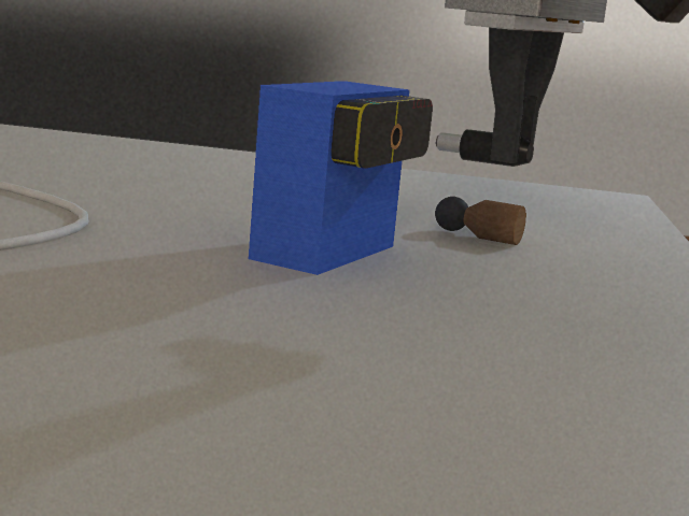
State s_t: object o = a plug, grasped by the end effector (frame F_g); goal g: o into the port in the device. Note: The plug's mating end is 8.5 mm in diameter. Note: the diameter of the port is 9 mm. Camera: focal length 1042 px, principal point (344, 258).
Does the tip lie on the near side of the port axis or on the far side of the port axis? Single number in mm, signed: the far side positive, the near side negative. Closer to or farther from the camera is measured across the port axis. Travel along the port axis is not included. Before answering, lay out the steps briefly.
Tip at (438, 141), port at (396, 136)
Gap along the axis ≈ 26.9 mm
Pushed straight in, it lands at (387, 133)
Its miss has a component of 8.9 px to the near side
Scale that way ≈ 0.85 px/mm
Offset = 8.9 / 0.85 = 10.5 mm
Answer: -10.5
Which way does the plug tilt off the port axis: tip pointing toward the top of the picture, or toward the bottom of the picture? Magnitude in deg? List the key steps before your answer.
Tip at (438, 141)
30 mm back along its center line: (497, 148)
If it were straight, that would be at (497, 150)
The difference has a component of 1.6 px toward the top of the picture
At about 2.17 px/mm, that's 1.6 / 2.17 = 0.7 mm
Its tail end leans asin(0.7 / 30) = 1° that way, so its tip points toward the bottom of the picture
Answer: Down, 1°
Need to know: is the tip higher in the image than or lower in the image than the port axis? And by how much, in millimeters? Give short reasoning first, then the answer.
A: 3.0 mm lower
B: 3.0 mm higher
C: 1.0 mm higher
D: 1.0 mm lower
Tip at (438, 141), port at (396, 136)
Gap along the axis ≈ 26.9 mm
Pushed straight in, it lands at (387, 133)
Its miss has a component of 2.1 px toward the top of the picture
Scale that way ≈ 2.04 px/mm
Offset = 2.1 / 2.04 = 1.0 mm
Answer: C
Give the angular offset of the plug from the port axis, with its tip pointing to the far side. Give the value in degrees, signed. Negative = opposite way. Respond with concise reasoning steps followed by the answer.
If it were straight, the plug would be seen about 68° from end-on
It's seen about 67° from end-on
Its tail end leans 68 - 67 = 1° to the near side, so its tip points to the far side
Answer: 1
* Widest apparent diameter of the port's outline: 18 px
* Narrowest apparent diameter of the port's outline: 7 px
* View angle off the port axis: 65°
